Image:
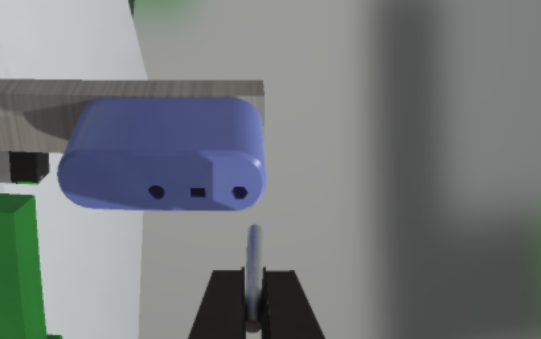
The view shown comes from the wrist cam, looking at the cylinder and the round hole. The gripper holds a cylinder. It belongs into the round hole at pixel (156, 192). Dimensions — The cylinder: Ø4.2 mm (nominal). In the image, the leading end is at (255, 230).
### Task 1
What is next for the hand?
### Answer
Swing the cylinder's back end 3° right and 6° away from the camera, pivoting on its leading end. Shift the cylinder 28.8 mm left and 8.8 mm towards the camera. Then slide it straight in.
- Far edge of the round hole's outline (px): (156, 199)
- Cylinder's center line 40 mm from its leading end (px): (252, 318)
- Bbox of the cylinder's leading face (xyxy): [247, 224, 262, 236]
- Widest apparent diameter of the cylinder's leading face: 15 px
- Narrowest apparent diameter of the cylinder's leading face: 12 px
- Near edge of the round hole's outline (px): (156, 185)
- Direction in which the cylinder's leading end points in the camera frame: [0.03, -0.22, 0.98]
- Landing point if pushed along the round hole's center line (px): (254, 223)
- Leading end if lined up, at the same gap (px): (154, 199)
